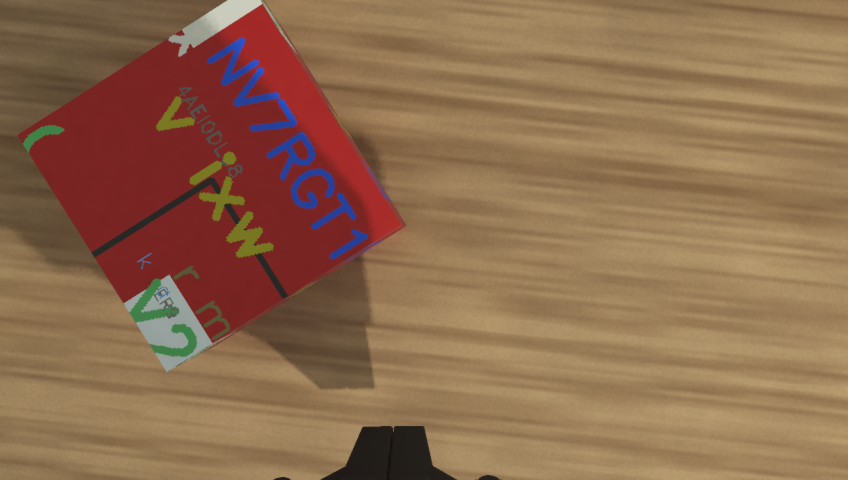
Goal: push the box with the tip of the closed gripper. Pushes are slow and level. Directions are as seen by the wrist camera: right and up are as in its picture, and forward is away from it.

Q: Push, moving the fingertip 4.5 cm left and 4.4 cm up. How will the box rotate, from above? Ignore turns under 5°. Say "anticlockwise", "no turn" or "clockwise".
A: clockwise
